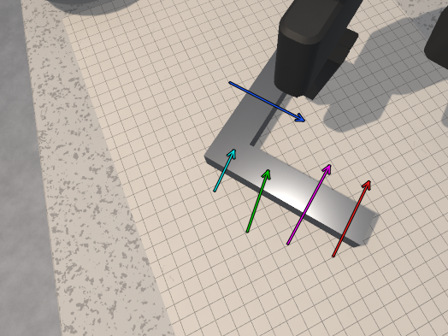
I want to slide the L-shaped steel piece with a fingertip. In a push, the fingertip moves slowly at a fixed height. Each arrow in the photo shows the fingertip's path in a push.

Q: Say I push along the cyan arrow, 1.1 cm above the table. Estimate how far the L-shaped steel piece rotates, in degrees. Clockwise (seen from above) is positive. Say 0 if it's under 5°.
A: 9
